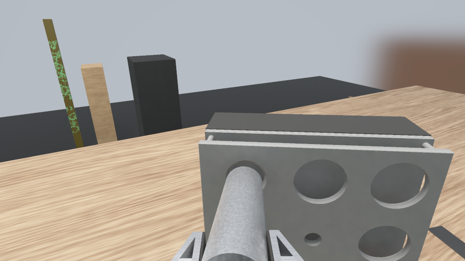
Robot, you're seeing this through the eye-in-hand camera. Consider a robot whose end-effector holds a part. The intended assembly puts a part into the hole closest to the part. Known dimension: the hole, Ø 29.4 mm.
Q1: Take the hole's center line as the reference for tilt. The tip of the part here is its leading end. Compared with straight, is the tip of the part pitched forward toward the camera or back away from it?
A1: The tip is pitched back away from the camera.
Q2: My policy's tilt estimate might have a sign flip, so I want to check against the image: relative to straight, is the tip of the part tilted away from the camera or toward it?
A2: The tip is tilted away from the camera.
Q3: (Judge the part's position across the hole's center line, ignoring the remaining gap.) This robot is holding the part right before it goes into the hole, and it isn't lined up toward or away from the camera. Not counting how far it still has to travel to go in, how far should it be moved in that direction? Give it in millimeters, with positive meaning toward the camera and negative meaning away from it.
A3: -4 mm
